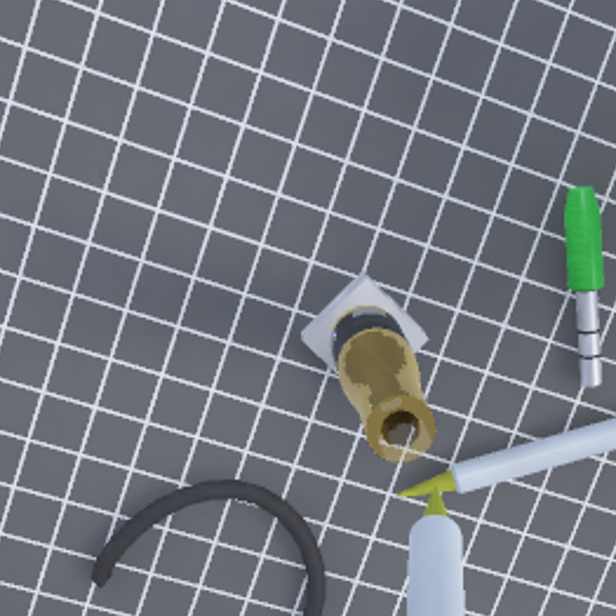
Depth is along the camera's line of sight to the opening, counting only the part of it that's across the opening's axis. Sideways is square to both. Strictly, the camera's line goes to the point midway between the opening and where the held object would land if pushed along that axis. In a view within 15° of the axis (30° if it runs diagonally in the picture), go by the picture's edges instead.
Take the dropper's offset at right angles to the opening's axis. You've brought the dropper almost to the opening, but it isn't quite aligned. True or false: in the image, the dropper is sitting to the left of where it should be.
False

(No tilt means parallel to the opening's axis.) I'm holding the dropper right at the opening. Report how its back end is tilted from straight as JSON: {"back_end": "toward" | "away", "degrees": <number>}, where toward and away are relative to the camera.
{"back_end": "away", "degrees": 3}

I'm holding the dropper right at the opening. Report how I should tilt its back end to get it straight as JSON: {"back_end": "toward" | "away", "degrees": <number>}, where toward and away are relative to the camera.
{"back_end": "toward", "degrees": 3}

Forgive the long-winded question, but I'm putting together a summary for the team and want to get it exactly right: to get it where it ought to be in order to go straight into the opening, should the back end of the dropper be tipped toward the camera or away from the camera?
Toward

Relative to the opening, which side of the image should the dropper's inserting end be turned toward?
Left

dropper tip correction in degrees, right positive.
-10

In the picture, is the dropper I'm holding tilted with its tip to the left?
No
